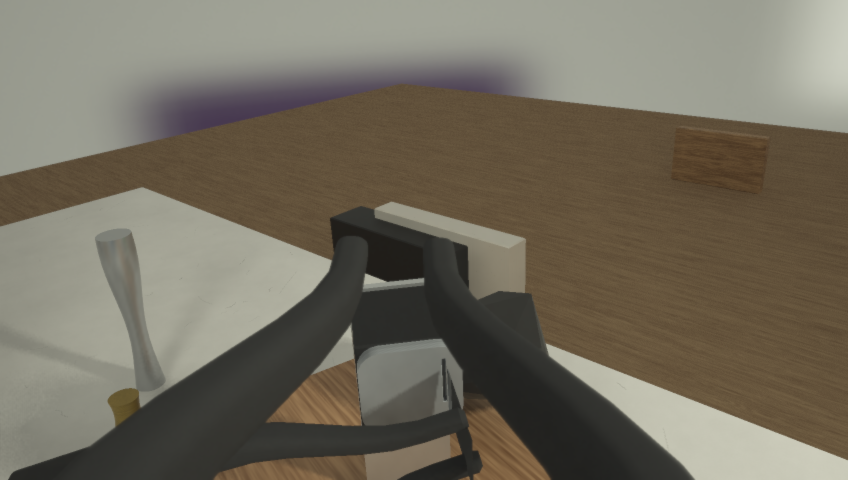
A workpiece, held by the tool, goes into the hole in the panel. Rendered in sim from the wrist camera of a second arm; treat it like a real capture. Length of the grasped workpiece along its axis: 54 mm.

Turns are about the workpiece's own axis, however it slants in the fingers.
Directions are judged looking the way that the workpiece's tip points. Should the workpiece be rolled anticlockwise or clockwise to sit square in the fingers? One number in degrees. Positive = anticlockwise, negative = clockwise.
15
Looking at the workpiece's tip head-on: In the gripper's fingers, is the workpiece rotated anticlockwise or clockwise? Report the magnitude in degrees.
15° anticlockwise
